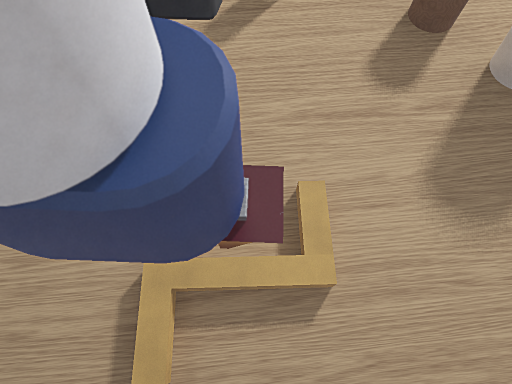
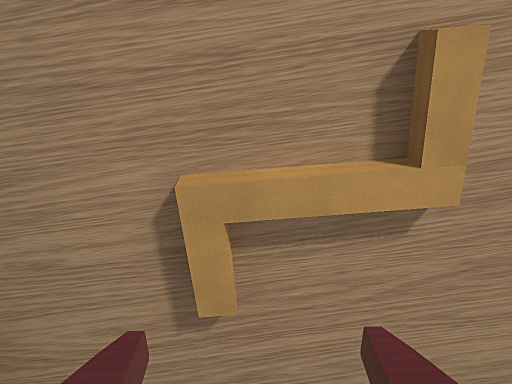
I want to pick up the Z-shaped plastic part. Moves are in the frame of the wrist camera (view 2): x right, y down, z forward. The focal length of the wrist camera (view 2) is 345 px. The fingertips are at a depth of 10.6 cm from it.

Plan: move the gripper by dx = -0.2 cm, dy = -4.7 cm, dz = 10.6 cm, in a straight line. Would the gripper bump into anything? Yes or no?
Yes
